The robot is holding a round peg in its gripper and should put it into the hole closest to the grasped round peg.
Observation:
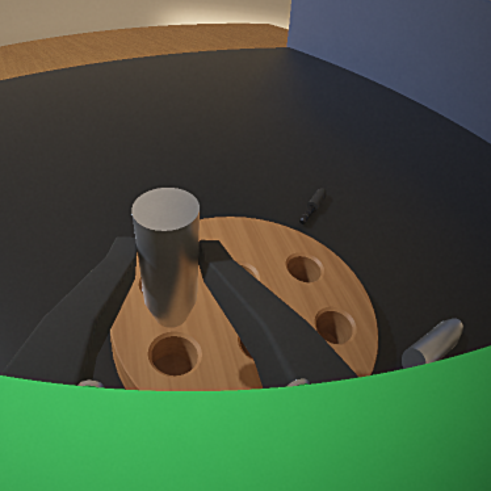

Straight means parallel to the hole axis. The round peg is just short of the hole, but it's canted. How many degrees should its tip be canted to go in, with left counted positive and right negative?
+5.0°

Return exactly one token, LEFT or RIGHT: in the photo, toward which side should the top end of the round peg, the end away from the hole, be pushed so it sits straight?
RIGHT

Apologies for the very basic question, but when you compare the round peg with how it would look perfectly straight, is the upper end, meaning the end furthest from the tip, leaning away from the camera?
No

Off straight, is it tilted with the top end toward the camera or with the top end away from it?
Top toward

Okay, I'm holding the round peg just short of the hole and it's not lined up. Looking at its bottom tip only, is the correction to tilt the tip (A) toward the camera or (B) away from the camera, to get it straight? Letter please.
A

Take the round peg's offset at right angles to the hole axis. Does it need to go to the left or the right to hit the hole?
right

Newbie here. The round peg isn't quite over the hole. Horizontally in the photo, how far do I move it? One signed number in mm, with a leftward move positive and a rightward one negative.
-5 mm

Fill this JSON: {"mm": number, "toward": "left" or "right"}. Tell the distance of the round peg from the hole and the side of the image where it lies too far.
{"mm": 5, "toward": "left"}

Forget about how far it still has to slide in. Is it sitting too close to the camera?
Yes
